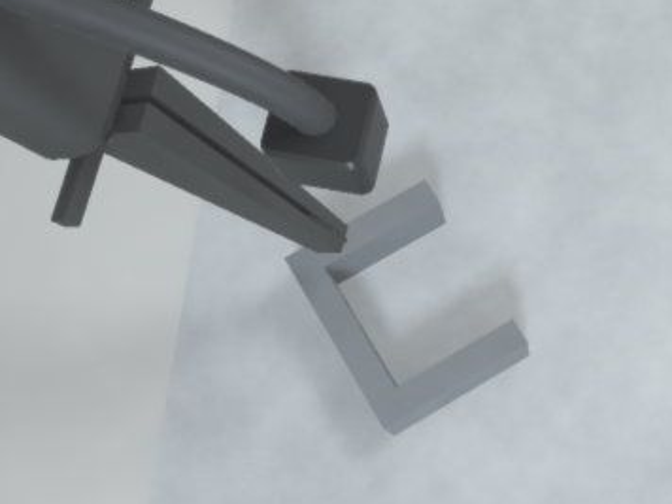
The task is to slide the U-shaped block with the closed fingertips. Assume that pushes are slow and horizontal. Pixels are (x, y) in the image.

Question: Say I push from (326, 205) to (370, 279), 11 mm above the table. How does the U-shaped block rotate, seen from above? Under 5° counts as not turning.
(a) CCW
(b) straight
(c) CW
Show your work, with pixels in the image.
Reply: In the image, it goes mostly down.
The center of mass is at (392, 318).
The push's line passes through the center of mass.
Pushing down, through the center of mass, slides it with almost no turn.
Answer: b
